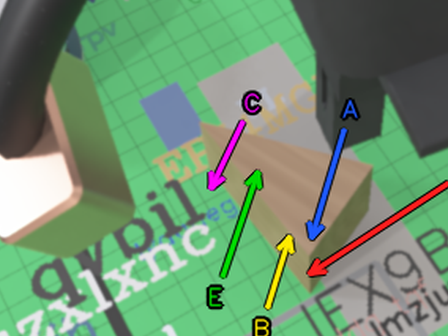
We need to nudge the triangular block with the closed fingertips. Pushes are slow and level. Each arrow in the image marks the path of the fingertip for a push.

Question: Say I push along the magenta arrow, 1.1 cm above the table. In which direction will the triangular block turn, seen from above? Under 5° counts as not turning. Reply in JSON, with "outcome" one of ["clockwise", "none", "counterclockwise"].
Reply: {"outcome": "counterclockwise"}
